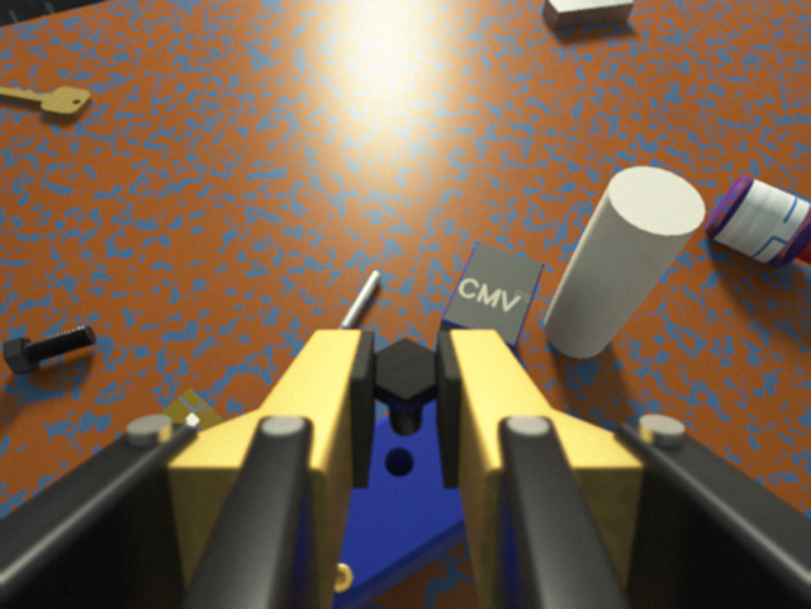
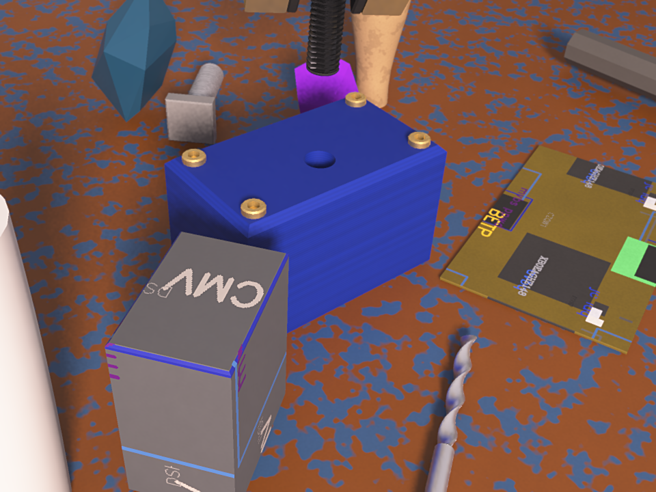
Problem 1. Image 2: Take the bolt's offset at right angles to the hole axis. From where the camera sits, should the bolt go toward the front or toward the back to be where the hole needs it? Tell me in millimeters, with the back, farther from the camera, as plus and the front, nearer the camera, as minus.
+2 mm
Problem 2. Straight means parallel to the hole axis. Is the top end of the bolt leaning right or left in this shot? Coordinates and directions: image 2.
Right.
